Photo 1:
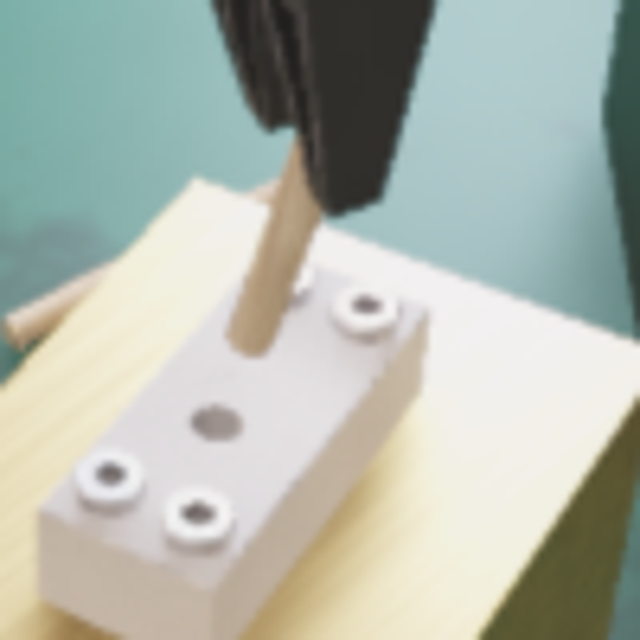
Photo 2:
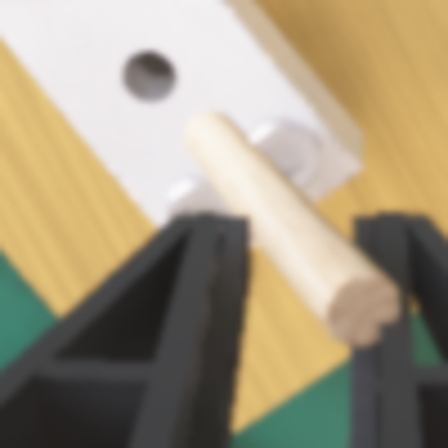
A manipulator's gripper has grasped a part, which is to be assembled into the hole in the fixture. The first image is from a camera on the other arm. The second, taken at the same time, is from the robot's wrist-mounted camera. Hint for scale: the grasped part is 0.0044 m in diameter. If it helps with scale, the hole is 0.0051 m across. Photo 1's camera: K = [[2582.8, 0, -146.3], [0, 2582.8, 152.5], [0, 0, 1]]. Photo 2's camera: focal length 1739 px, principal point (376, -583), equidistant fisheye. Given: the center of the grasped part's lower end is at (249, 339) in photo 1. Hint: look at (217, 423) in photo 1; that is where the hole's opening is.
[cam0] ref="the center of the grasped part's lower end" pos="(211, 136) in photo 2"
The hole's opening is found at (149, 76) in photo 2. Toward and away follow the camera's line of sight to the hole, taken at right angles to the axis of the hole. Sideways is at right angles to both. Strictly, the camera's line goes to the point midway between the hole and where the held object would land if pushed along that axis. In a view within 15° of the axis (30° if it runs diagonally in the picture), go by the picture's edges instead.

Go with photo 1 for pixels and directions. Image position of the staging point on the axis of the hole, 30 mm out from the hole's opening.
(228, 171)
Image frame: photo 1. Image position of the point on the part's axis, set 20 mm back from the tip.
(301, 198)
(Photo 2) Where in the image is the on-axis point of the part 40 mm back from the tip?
(331, 275)
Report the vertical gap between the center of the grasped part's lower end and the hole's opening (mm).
16.6 mm
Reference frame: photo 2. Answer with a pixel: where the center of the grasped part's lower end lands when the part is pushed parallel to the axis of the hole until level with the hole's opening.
(227, 84)
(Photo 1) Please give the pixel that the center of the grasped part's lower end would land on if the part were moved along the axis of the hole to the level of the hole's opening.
(241, 474)
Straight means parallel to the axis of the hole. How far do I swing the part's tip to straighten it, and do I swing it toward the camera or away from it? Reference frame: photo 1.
12°, toward the camera
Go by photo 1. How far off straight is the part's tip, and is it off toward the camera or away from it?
12°, away from the camera
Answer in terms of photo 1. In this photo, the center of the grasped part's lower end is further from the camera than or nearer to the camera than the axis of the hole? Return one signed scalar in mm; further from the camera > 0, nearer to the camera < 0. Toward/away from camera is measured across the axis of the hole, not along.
-6.4
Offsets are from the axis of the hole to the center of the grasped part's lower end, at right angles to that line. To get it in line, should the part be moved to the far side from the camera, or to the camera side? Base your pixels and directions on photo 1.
To the far side from the camera, 6.4 mm.
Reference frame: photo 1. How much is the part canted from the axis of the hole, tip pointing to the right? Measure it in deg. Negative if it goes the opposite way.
-10
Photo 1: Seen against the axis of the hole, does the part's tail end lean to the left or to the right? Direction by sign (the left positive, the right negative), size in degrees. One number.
-10
